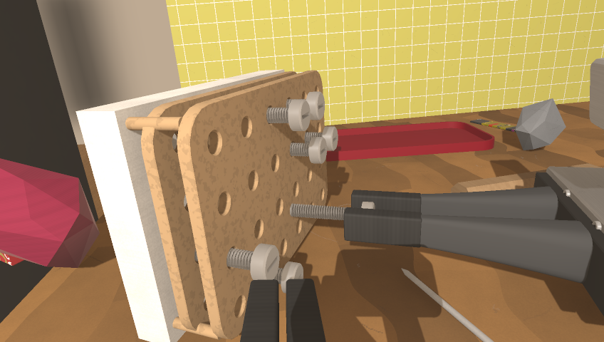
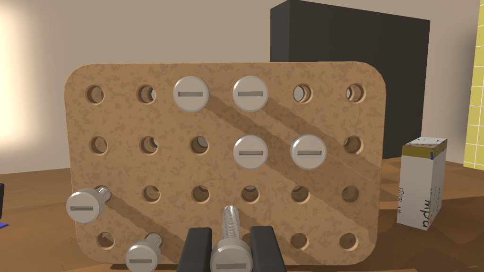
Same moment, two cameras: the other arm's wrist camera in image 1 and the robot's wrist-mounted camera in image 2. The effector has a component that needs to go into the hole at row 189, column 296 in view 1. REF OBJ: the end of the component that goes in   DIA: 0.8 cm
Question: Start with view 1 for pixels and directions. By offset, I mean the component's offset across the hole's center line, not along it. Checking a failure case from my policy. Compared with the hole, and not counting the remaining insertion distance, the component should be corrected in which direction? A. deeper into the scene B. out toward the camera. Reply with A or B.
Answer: A
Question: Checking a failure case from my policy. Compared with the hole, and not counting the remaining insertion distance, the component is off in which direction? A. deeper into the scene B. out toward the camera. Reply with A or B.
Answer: B
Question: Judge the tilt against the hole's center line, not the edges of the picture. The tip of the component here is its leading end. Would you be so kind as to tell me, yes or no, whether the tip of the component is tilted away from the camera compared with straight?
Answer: No
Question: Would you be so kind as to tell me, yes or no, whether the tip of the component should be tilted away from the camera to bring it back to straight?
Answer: Yes
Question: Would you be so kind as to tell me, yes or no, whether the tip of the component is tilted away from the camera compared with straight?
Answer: No
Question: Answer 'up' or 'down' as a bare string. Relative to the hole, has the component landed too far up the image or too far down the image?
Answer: down
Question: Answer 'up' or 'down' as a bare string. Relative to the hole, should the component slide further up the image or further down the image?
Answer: up
